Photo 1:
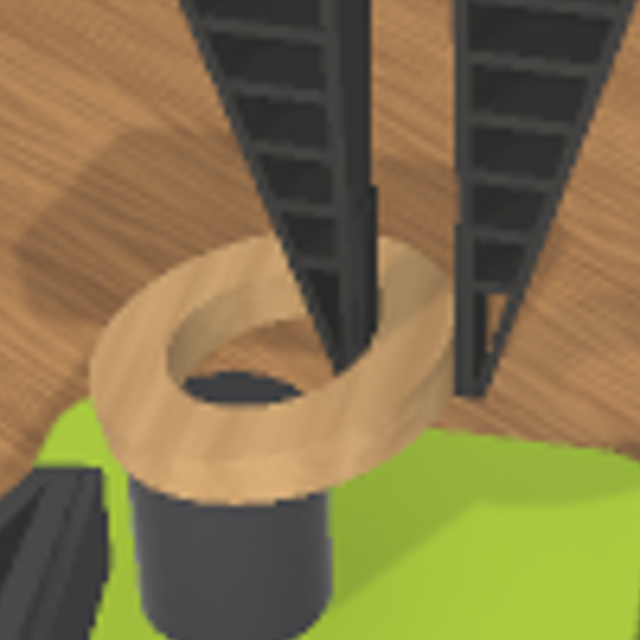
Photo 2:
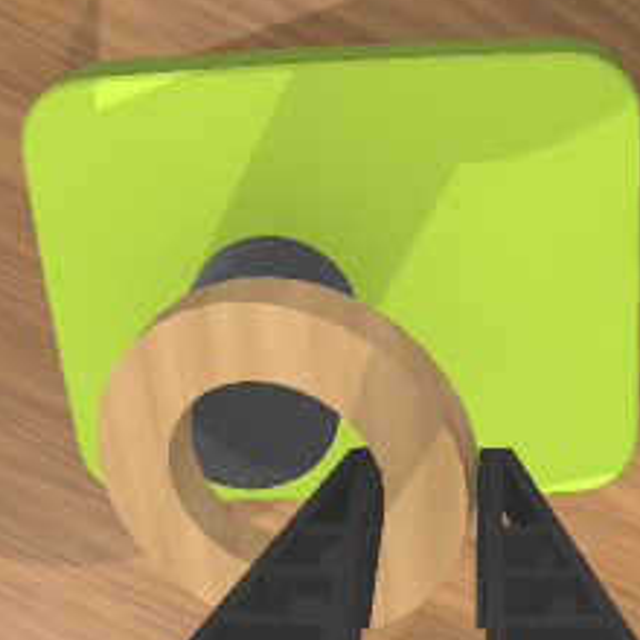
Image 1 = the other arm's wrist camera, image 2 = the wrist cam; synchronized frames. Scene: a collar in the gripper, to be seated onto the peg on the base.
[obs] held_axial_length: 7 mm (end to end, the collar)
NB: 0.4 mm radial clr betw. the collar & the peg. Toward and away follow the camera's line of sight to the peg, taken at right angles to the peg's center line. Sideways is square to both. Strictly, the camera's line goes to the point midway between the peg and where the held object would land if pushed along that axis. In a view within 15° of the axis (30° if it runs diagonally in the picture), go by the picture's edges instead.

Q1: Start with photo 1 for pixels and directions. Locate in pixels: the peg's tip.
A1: (225, 435)
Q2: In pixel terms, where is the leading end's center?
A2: (284, 382)
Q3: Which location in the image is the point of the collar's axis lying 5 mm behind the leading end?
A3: (275, 350)
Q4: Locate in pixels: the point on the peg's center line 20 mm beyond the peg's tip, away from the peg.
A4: (216, 310)
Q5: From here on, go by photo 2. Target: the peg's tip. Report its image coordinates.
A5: (240, 405)
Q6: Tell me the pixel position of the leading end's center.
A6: (292, 450)
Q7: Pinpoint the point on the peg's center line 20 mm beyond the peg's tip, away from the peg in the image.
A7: (209, 490)
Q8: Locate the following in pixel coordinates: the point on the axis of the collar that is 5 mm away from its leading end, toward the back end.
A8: (279, 473)
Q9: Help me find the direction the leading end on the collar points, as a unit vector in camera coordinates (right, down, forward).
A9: [0.18, -0.46, 0.87]
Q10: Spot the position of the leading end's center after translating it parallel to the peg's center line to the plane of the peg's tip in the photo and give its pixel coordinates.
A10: (304, 407)
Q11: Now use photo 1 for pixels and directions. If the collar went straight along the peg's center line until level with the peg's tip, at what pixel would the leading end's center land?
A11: (287, 446)
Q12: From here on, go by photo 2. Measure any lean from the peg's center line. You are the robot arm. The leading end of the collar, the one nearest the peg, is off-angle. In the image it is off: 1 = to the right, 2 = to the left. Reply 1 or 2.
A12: 1
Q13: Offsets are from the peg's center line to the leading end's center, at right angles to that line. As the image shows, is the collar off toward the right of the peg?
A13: Yes
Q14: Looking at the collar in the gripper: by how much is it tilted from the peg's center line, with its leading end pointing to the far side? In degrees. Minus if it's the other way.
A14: -4.6
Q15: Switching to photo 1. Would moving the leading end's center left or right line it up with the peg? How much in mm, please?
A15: 8 mm left
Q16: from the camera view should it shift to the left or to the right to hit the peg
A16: to the left
